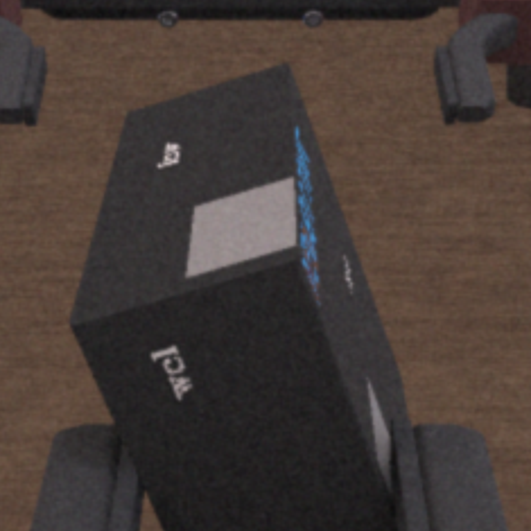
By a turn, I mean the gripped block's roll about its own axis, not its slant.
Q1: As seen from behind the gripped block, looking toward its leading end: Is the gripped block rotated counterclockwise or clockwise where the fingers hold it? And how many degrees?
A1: Counterclockwise, 19 deg
